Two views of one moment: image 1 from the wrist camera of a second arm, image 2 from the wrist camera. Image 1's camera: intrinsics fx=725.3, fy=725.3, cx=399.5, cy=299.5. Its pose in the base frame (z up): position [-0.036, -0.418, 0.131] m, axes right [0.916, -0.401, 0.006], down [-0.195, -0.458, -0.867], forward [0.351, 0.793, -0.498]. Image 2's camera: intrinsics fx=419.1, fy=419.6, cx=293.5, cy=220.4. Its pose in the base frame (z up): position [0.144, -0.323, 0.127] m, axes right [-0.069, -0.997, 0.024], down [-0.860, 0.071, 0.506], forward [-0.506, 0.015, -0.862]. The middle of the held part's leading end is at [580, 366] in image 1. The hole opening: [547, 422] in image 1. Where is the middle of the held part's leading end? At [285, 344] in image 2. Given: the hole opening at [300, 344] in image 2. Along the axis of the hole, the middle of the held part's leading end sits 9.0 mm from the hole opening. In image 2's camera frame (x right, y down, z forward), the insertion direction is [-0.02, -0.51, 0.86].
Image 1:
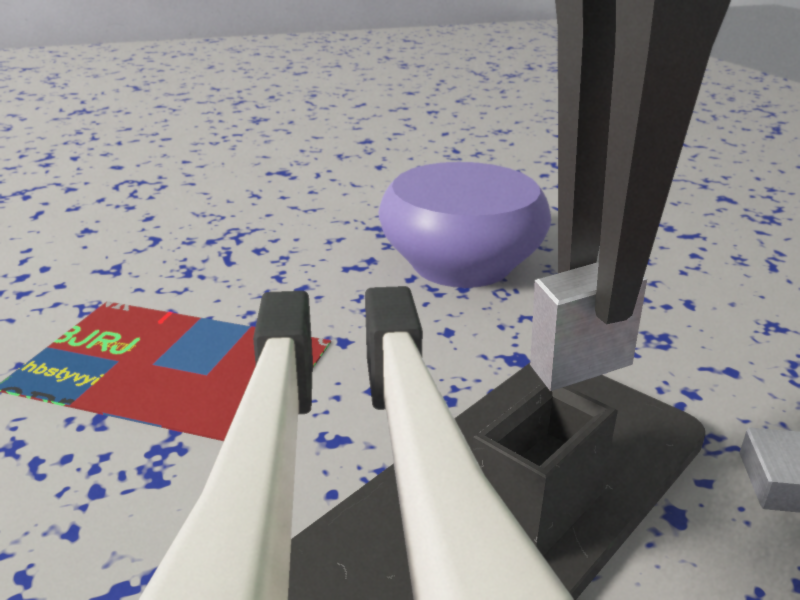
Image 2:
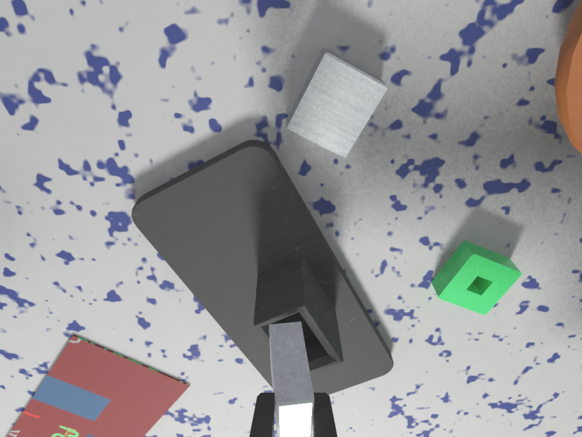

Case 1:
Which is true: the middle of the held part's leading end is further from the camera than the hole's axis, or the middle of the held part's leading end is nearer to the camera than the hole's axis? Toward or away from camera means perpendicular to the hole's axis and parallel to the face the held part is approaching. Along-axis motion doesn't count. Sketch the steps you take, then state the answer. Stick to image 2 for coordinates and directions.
Image 2: leading end at [285, 344], hole at [300, 344]
Image 1: leading end at [580, 366], hole at [547, 422]
Let g be the gap along the axis, d the offset away from image 2's camera, and s the offset to the right in image 2
s ≈ -4.6 mm
In image 2 it looks -0.3 mm out along the axis: 0.73 g + 0.68 d + 0.02 s = -0.3
In image 1 it looks 13.0 mm out along the axis: 0.78 g - 0.36 d - 0.51 s = 13.0
Solving: g = 9.0 mm, d = -10.0 mm
Answer: nearer
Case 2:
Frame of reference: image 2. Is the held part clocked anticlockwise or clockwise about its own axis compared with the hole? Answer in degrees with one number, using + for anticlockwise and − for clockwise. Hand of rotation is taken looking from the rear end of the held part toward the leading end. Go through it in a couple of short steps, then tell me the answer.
Across its leading end, its midline runs from [271, 345] to [298, 342]
Matched to the hole, that would run from [273, 349] to [296, 338]
So it's rolled about 28° clockwise
Answer: -28
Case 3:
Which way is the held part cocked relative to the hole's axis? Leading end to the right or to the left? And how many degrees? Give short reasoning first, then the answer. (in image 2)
Leading end at [285, 344]
20 mm back along its center line: [293, 409]
If it were straight, that would be at [285, 405]
The difference has a component of 7.8 px to the right
At about 3.99 px/mm, that's 7.8 / 3.99 = 2.0 mm
Its rear end leans asin(2.0 / 20) = 6° that way, so its leading end points to the left
Answer: left, 6 degrees
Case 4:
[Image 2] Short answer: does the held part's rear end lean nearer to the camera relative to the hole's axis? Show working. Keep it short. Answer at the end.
If it were straight, the held part would be seen about 47° from end-on
It's seen about 53° from end-on
Its rear end leans 53 - 47 = 6° further from the camera, so its leading end points nearer to the camera
Answer: no
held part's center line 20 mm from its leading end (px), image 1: [589, 293]
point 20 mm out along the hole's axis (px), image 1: [558, 343]
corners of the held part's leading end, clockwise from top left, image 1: [533, 367], [608, 344], [628, 365], [551, 390]
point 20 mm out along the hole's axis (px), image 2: [302, 398]
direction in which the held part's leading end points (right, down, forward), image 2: [-0.12, -0.60, 0.79]
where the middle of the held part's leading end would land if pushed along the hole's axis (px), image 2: [284, 321]
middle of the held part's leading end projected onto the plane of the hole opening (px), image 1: [575, 399]
